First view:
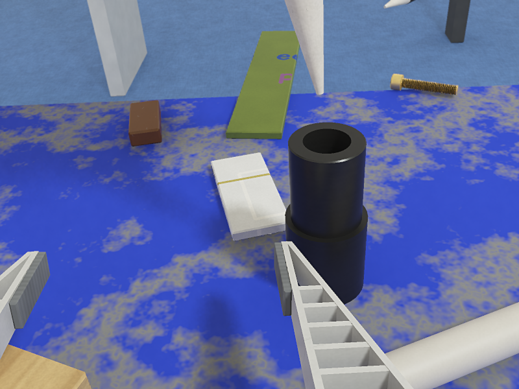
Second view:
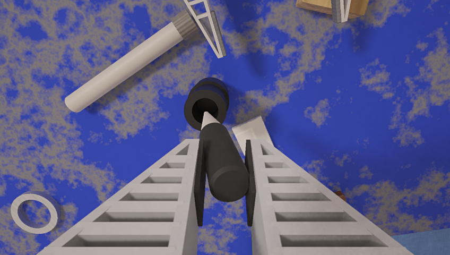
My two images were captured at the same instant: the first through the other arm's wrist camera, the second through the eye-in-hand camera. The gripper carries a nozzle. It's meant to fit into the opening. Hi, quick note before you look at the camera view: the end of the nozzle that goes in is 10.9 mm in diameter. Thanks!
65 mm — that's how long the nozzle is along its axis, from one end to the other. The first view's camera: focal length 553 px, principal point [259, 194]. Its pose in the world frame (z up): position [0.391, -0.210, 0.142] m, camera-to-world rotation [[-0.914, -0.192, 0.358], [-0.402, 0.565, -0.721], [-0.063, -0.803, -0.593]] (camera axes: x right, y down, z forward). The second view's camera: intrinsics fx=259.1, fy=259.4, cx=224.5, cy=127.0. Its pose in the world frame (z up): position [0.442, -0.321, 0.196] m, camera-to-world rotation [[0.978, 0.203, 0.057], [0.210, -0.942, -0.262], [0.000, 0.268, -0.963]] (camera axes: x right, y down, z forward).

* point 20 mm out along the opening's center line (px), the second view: [202, 119]
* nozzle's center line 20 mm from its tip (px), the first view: [308, 25]
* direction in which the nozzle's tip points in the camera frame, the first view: [0.21, 0.85, 0.48]
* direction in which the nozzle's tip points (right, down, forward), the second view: [-0.17, -0.35, 0.92]
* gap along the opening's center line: 17.6 mm
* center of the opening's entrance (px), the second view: [205, 111]
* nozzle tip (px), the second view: [206, 113]
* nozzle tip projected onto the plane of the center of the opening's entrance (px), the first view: [320, 144]
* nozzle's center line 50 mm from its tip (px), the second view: [222, 160]
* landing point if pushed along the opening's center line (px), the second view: [208, 106]
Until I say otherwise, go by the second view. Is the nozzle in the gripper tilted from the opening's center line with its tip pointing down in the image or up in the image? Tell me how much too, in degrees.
up, 5 deg
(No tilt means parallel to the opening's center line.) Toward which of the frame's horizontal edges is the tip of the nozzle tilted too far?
Toward the top edge
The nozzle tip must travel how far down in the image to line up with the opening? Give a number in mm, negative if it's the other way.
2.6
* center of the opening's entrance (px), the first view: [326, 140]
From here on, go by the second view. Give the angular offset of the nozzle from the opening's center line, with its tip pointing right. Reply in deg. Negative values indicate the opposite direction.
-10
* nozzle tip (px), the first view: [320, 93]
